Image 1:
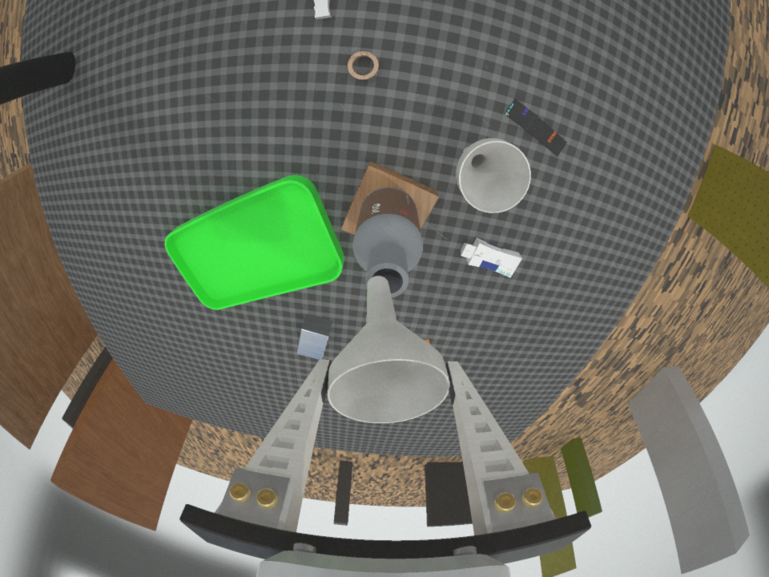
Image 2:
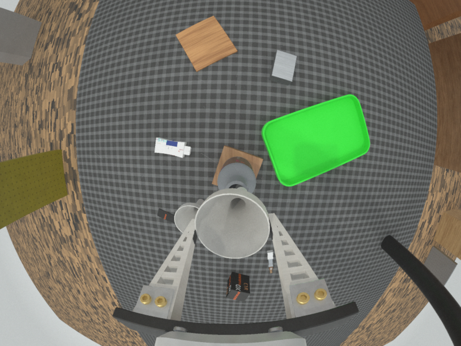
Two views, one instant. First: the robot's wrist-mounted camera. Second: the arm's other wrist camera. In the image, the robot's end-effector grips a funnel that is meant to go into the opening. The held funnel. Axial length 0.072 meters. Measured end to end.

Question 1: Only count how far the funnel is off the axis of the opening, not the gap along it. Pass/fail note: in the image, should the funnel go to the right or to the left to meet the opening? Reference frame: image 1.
To the right
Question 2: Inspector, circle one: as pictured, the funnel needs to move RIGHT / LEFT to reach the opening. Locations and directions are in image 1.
Right
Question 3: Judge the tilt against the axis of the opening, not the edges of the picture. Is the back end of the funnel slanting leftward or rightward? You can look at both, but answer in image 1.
It slants rightward.
